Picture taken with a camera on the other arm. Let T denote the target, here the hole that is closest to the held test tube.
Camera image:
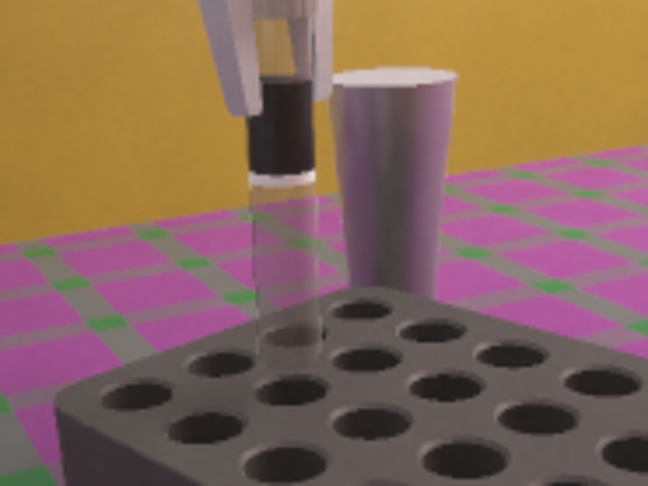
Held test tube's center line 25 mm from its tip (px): (284, 234)
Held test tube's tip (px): (289, 359)
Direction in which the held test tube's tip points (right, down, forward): [0.03, 0.92, 0.39]
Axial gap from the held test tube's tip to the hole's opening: 6 mm
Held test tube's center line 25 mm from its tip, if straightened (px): (283, 234)
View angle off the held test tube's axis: 67.8°
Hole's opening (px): (290, 389)
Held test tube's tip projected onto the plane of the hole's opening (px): (291, 388)
